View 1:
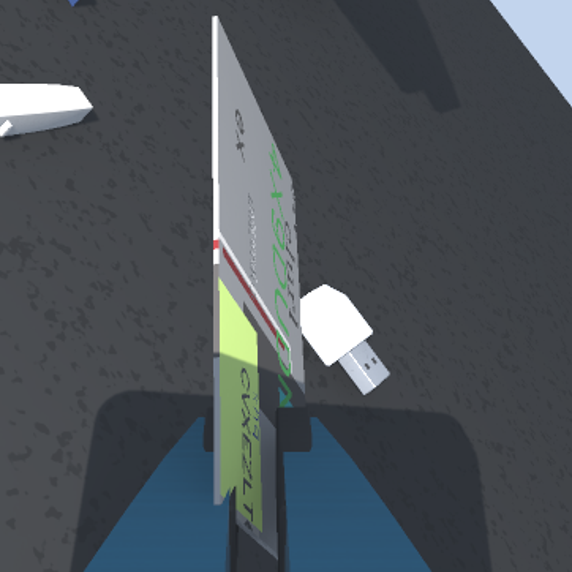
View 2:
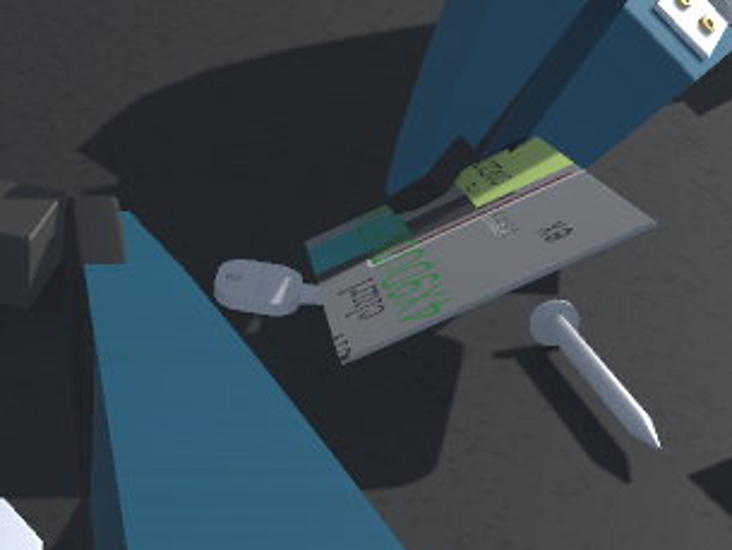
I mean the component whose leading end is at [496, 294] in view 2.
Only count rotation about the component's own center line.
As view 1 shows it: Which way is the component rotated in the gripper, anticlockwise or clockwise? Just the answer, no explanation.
Anticlockwise
